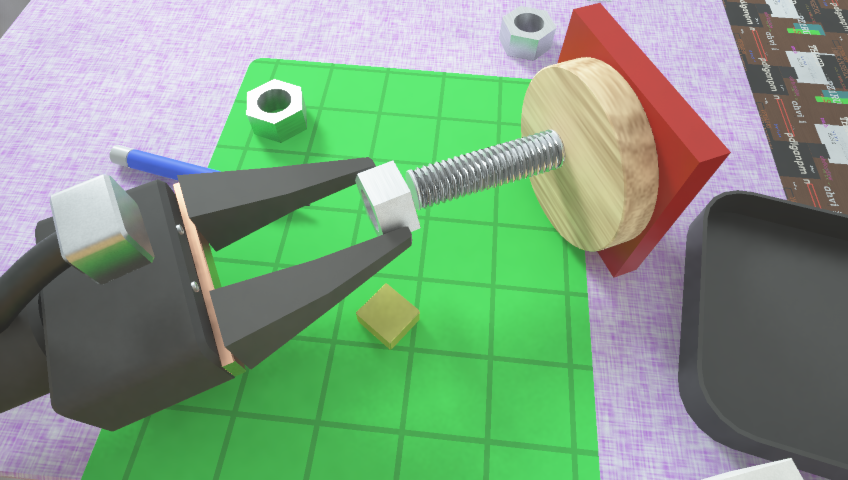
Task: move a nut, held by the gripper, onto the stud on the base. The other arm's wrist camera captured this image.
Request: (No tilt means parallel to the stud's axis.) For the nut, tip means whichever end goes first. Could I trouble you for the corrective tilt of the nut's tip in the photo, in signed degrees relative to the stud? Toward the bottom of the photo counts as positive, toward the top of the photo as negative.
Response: +5°

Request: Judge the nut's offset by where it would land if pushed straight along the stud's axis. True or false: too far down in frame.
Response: True

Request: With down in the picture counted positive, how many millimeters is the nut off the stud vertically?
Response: 2 mm
